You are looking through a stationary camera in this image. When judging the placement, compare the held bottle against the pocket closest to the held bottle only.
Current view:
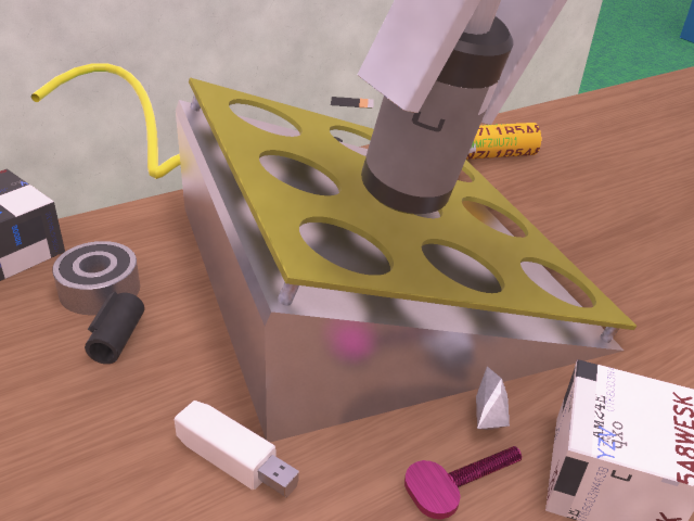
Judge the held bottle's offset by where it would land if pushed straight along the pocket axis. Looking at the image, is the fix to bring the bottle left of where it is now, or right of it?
The fix is to bring it left.
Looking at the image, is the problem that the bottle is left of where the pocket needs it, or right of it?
It's right of it.
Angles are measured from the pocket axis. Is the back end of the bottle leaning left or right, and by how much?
Left, 6°
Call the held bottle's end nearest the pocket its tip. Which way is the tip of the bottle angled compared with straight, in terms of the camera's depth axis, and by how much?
Away from the camera, 17°
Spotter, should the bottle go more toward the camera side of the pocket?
No
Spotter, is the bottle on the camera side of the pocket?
Yes
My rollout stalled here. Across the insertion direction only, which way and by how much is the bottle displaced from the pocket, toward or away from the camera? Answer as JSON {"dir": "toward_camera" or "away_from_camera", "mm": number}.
{"dir": "toward_camera", "mm": 7.3}
